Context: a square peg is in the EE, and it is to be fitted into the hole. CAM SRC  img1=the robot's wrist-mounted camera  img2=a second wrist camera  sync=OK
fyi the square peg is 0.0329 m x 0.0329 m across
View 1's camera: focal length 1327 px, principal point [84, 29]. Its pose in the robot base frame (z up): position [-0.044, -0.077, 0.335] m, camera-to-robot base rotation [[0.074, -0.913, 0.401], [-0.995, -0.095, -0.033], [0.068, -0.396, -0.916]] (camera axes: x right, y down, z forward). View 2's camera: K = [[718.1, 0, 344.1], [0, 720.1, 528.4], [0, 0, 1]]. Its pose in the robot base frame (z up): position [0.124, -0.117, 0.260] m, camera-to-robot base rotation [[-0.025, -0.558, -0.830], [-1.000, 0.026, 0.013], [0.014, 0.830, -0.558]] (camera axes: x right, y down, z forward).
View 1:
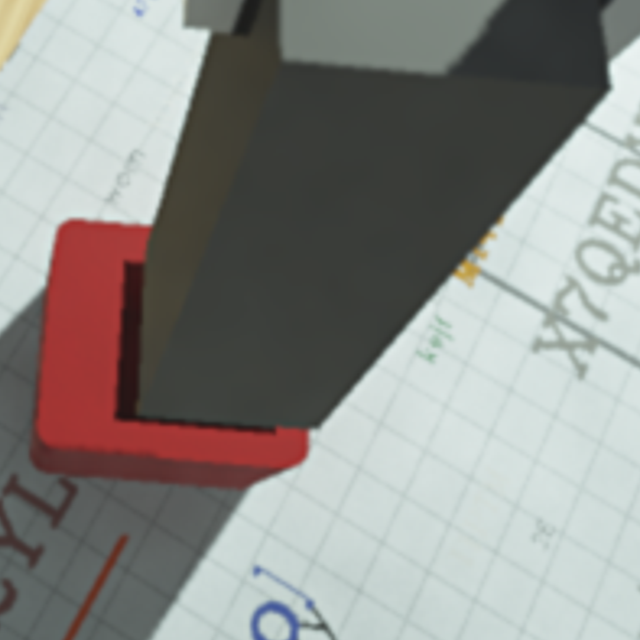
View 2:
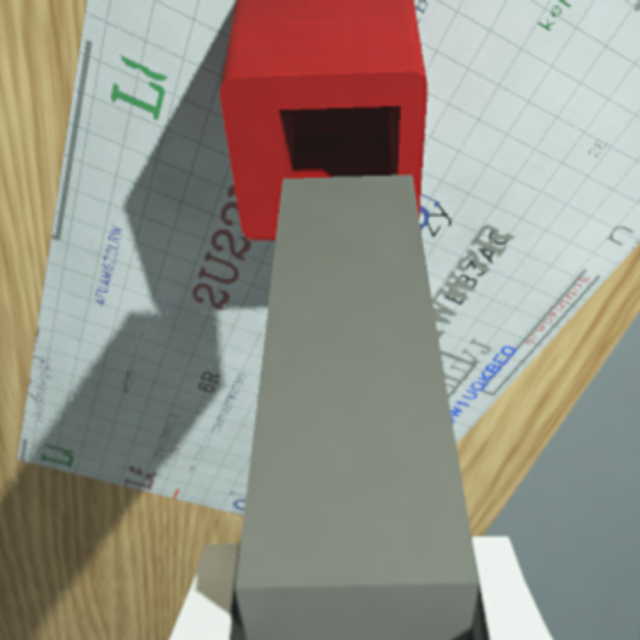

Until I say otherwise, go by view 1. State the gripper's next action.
Swing the square peg's back end 8° down in the image, pivoting on its leading end. Move the square peg 1 mm left and 3 mm up in the image. Then guide it straight in.
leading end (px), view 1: [229, 335]
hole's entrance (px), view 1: [198, 345]
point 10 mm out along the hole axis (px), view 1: [205, 336]
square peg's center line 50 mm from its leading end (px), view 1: [282, 233]
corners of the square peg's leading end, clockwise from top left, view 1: [145, 245], [313, 260], [318, 431], [138, 415]
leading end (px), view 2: [348, 239]
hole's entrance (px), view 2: [341, 167]
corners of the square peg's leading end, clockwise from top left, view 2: [283, 179], [412, 175], [407, 292], [293, 296]
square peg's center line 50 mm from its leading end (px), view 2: [351, 345]
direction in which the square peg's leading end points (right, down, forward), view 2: [-0.01, -0.75, 0.66]
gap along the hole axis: 30 mm
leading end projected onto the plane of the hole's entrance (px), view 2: [347, 177]
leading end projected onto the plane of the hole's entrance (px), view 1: [204, 362]

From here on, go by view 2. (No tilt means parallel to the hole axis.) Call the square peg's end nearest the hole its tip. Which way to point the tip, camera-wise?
Toward the camera.
